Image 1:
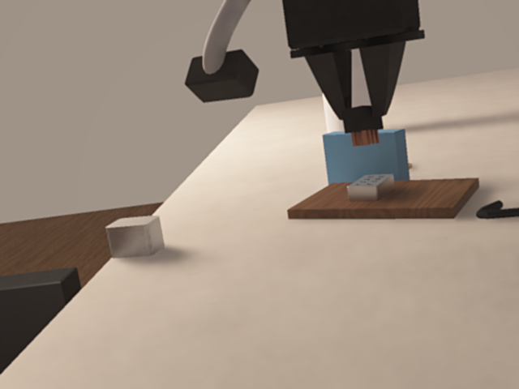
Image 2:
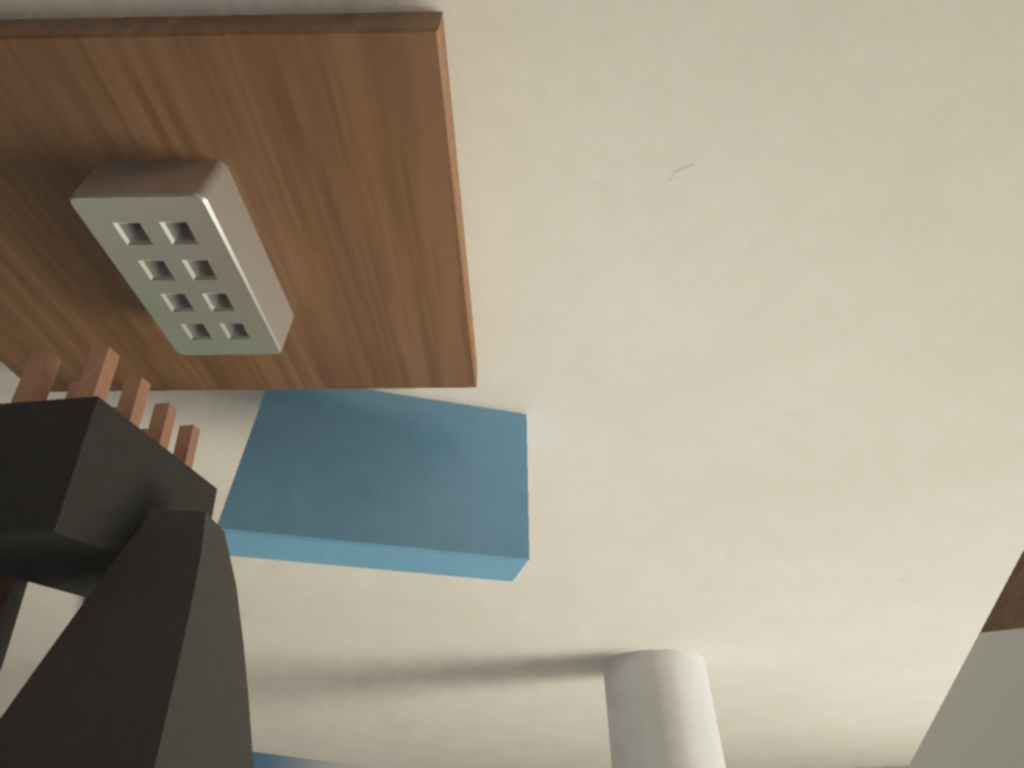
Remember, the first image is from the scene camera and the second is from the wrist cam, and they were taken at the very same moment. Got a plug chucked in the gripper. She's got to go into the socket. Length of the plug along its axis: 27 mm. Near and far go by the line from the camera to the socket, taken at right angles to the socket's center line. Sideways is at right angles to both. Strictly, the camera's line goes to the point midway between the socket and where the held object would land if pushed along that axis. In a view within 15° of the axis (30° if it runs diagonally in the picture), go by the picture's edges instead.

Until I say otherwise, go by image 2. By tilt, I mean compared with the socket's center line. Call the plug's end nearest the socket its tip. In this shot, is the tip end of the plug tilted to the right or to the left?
It's tilted to the left.

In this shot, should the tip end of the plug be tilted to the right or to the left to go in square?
It should be tilted to the right.

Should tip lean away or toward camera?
away

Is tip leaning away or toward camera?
toward

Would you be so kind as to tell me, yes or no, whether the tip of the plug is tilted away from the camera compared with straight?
No
